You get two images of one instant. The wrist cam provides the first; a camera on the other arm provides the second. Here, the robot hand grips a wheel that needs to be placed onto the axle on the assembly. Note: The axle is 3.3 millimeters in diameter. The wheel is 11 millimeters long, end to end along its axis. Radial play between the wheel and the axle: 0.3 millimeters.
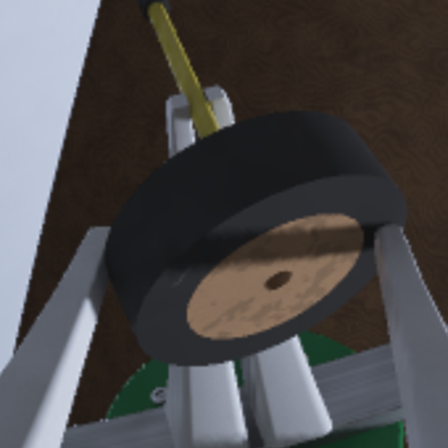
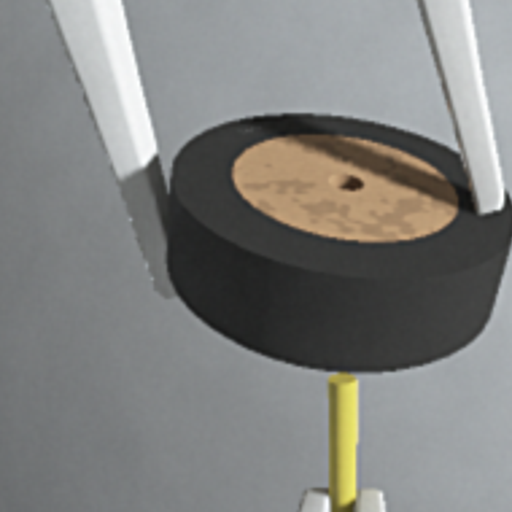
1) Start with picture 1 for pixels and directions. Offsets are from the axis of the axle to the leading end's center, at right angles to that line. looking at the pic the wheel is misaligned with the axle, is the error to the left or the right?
to the left

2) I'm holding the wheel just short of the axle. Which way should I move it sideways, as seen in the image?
Right.

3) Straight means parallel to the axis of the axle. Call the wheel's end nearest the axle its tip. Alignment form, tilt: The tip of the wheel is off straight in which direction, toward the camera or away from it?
The tip is off straight by 17.8° toward the camera.

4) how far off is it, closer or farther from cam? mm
closer, 1.7 mm

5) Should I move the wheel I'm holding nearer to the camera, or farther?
I should move it farther.

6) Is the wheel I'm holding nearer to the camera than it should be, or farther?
It's nearer than it should be.

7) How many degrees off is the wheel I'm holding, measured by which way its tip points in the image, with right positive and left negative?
-5.7°
